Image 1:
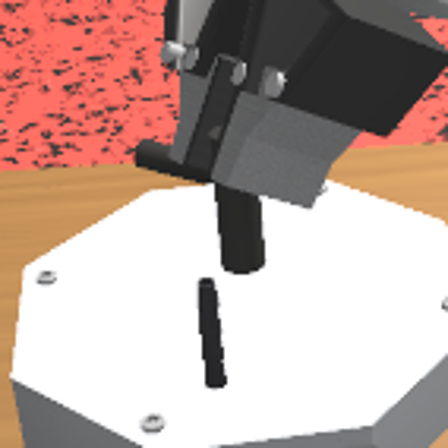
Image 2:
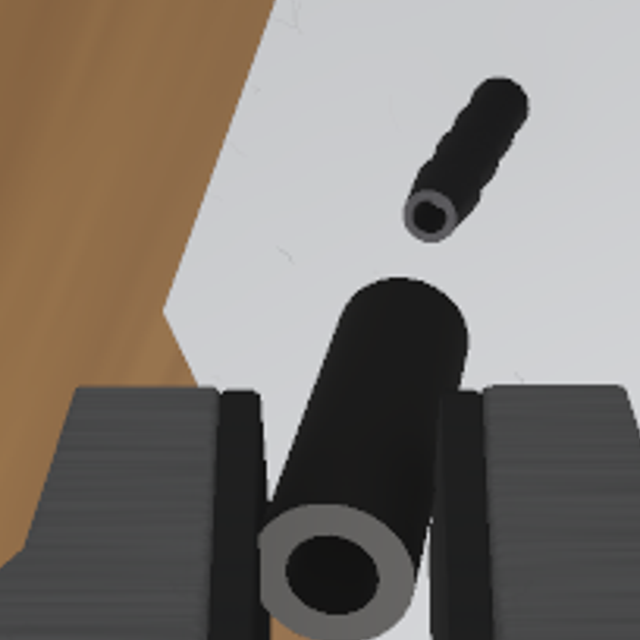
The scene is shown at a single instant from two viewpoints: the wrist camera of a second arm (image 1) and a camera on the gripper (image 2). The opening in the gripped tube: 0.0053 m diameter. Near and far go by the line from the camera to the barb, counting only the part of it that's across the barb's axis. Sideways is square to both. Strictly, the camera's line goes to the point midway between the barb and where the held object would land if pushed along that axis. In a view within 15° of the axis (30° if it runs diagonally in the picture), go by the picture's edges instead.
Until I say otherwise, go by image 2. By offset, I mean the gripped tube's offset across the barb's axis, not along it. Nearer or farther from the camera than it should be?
farther

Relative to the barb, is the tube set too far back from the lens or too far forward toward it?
Too far back from the lens, 7.9 mm.

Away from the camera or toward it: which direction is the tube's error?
Away from the camera.

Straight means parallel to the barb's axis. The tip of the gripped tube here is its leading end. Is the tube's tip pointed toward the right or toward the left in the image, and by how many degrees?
Toward the left, 6.1°

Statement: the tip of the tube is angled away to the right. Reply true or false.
false
